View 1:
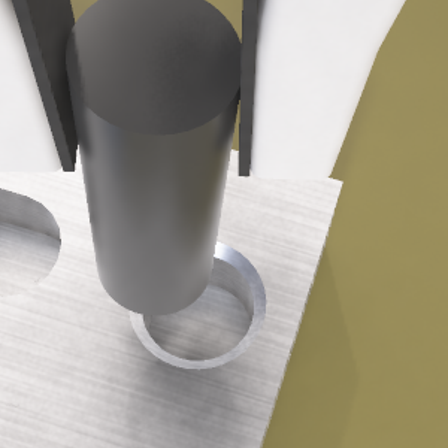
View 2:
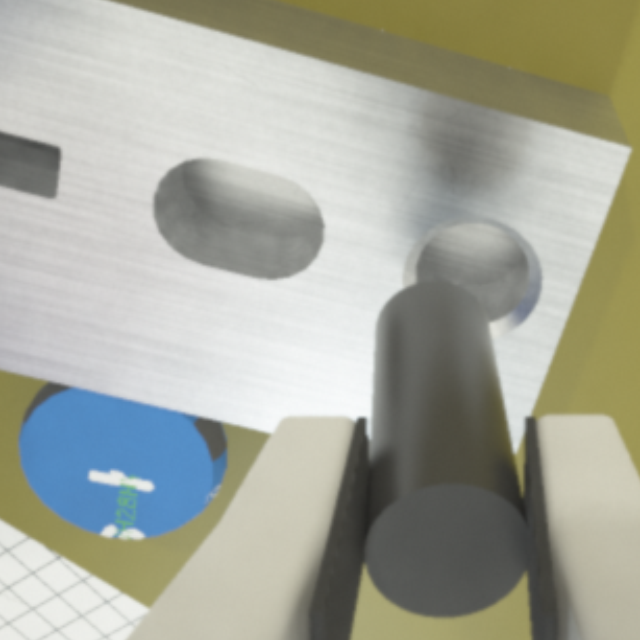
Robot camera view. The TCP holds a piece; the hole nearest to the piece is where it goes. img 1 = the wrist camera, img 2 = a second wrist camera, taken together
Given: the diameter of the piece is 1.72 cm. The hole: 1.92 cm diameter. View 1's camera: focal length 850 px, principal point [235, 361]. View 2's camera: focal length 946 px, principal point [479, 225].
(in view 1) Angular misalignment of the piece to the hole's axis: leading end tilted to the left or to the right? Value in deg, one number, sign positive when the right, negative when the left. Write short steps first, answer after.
Leading end at [154, 262]
30 mm back along its center line: [155, 153]
If it were straight, that would be at [133, 163]
The difference has a component of 22.7 px to the right
At about 8.67 px/mm, that's 22.7 / 8.67 = 2.6 mm
Its tail end leans asin(2.6 / 30) = 5° that way, so its leading end points to the left
=> -5
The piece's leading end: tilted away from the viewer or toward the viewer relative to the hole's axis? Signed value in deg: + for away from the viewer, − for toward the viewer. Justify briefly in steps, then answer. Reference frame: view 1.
Leading end at [154, 262]
30 mm back along its center line: [155, 153]
If it were straight, that would be at [133, 163]
The difference has a component of 7.0 px away from the viewer
At about 7.77 px/mm, that's 7.0 / 7.77 = 0.9 mm
Its tail end leans asin(0.9 / 30) = 2° that way, so its leading end points toward the viewer
=> -2
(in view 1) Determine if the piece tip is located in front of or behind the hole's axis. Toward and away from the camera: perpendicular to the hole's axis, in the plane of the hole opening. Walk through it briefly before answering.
View 1: leading end at [154, 262], hole at [197, 302]
View 2: leading end at [432, 333], hole at [472, 281]
Let g be the gap along the axis, d the offset away from view 1's camera, and s the offset to the right in view 1
s ≈ -5.7 mm
In view 1 it looks 6.7 mm out along the axis: 0.33 g + 0.94 d + 0.06 s = 6.7
In view 2 it looks 7.8 mm out along the axis: 0.47 g - 0.86 d - 0.18 s = 7.8
Solving: g = 17.1 mm, d = 1.5 mm
=> behind
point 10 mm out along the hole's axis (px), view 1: [195, 281]
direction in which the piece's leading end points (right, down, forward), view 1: [-0.09, 0.31, 0.95]
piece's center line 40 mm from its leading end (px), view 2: [445, 508]
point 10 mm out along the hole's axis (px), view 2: [472, 311]
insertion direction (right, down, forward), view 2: [0.00, -0.42, 0.91]
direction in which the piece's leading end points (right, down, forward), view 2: [-0.08, -0.37, 0.92]
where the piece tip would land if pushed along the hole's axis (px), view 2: [437, 279]
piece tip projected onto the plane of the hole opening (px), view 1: [163, 300]
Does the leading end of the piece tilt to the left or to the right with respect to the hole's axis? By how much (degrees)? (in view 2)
left, 4°
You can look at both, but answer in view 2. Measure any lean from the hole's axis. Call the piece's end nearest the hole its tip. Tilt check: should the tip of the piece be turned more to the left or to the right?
right
